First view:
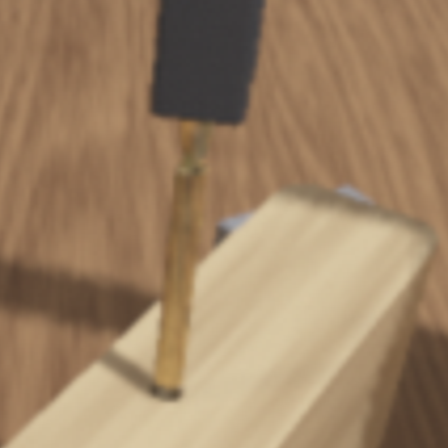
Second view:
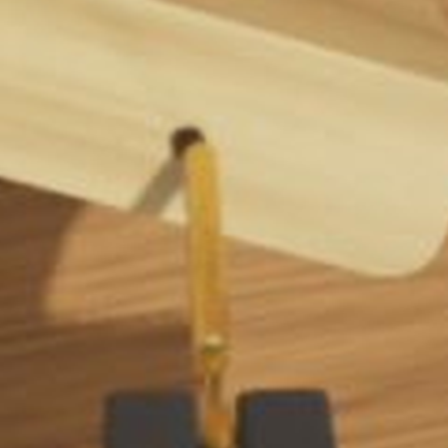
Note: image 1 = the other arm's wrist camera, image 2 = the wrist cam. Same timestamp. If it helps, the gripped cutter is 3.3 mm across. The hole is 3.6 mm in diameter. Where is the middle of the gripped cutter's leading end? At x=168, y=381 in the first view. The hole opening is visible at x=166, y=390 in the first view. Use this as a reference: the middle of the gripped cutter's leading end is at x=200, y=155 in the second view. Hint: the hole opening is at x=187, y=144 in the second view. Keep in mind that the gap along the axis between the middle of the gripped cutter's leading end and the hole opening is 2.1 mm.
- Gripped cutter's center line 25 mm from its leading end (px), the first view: x=190, y=176
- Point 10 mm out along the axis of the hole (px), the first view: x=178, y=317
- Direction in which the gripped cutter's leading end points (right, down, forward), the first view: [-0.03, 0.86, 0.51]
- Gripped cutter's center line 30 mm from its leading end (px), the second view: x=213, y=392
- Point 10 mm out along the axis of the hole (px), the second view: x=195, y=206
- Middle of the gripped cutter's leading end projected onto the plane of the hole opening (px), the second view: x=198, y=143
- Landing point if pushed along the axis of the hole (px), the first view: x=165, y=396

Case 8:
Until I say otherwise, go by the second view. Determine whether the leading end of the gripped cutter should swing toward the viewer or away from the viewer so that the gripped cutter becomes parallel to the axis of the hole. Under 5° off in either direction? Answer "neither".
neither

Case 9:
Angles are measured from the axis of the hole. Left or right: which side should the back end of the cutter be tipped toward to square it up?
Right

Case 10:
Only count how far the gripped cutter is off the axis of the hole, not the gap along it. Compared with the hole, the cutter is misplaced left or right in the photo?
Right

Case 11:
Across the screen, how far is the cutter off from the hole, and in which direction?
1.1 mm to the right

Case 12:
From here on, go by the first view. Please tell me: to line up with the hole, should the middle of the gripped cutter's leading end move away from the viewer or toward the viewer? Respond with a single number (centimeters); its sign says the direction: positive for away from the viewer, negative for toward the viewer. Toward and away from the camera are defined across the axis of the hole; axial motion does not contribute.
0.11

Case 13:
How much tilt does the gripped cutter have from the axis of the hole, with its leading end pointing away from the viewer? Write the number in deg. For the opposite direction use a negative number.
-3
